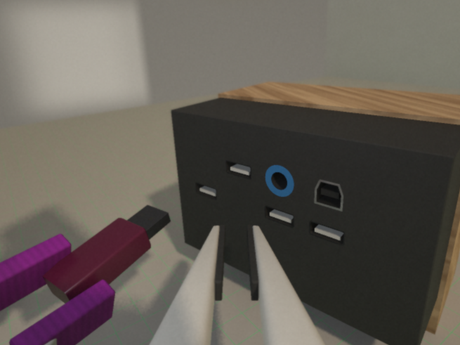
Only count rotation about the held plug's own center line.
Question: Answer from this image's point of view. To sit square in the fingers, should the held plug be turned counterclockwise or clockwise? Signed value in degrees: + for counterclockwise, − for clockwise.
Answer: -22
